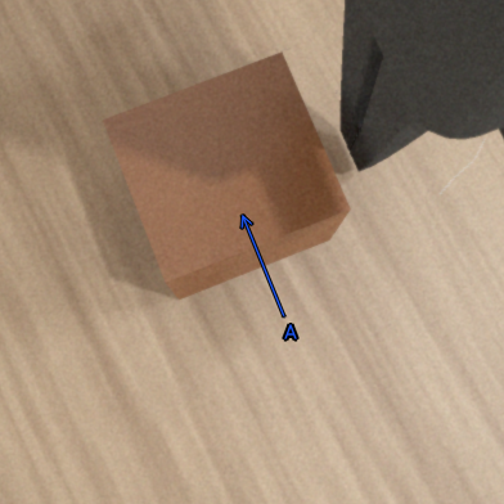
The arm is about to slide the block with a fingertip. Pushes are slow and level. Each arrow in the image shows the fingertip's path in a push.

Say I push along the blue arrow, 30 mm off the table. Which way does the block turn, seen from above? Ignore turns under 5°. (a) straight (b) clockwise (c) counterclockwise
a
